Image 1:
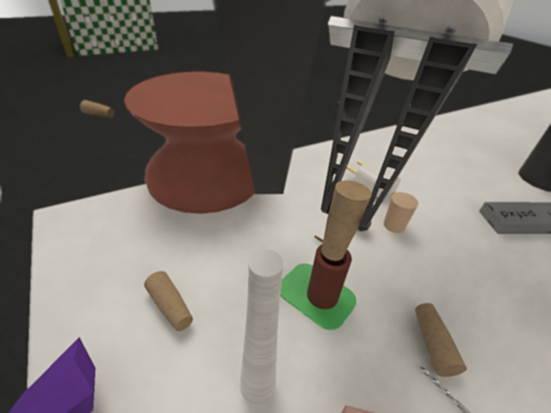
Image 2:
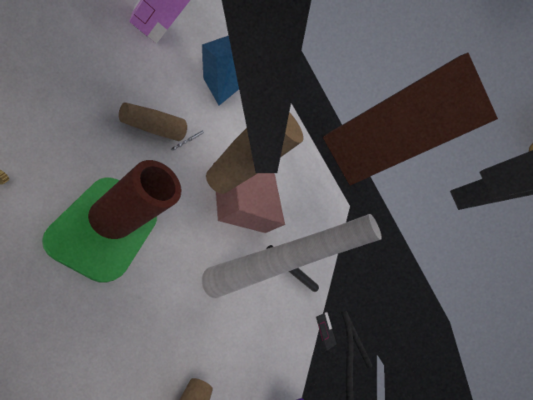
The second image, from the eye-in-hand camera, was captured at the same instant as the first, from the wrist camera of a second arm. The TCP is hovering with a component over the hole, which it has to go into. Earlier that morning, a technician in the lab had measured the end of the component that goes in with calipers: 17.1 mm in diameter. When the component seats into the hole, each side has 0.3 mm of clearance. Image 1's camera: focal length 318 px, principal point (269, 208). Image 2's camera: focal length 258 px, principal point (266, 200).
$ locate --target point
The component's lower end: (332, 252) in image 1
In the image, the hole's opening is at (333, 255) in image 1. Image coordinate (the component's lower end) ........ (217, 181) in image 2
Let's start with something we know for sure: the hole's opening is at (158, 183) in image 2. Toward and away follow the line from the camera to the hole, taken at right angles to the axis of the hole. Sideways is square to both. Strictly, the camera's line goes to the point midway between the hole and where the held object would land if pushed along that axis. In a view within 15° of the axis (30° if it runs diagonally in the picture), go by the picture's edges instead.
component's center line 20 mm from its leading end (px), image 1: (341, 226)
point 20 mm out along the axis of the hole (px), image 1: (339, 234)
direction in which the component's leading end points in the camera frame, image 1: [-0.12, 0.80, 0.59]
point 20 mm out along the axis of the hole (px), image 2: (184, 163)
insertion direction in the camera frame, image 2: [-0.77, 0.39, 0.51]
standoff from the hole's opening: 21.4 mm
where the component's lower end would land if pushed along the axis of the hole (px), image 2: (189, 199)
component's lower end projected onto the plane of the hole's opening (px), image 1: (326, 274)
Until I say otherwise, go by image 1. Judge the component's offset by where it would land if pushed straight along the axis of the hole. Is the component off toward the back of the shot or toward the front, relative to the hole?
Toward the front
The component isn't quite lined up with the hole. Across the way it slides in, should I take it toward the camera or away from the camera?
away
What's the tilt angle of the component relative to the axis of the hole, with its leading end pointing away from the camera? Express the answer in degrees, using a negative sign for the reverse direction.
-6
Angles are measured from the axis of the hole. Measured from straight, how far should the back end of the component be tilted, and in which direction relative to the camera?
6°, toward the camera
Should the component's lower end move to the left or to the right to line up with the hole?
right
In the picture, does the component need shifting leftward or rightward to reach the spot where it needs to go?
It needs shifting rightward.
